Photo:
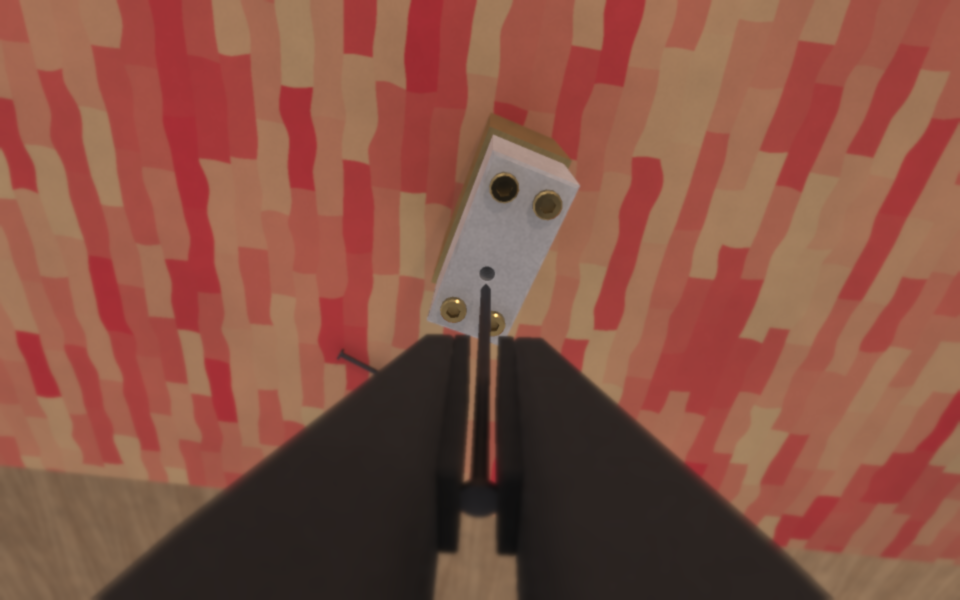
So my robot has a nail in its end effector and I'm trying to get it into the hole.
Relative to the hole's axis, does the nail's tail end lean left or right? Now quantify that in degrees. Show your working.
Tip at (486, 284)
50 mm back along its center line: (479, 471)
If it were straight, that would be at (479, 473)
The difference has a component of 0.0 px right
At about 9.18 px/mm, that's 0.0 / 9.18 = 0.0 mm
Its tail end leans asin(0.0 / 50) = 0° that way
=> 0°
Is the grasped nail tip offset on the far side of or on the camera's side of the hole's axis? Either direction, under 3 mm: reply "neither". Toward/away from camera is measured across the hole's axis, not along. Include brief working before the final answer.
Tip at (486, 284), hole at (487, 274)
Gap along the axis ≈ 3.7 mm
Pushed straight in, it lands at (486, 276)
Its miss has a component of 2.7 px away from the camera
Scale that way ≈ 4.34 px/mm
Offset = 2.7 / 4.34 = 0.6 mm
=> neither
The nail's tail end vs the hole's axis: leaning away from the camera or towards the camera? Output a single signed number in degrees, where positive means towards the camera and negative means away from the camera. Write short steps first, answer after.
If it were straight, the nail would be seen about 24° from end-on
It's seen about 24° from end-on
Its tail end leans 24 - 24 = 0°
=> 0
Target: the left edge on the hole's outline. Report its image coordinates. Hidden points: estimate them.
(479, 274)
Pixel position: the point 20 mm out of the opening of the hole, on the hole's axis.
(485, 319)
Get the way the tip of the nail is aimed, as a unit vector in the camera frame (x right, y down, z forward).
[0.03, -0.44, 0.90]
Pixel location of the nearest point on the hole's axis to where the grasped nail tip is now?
(486, 281)
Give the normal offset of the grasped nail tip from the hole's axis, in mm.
0.6
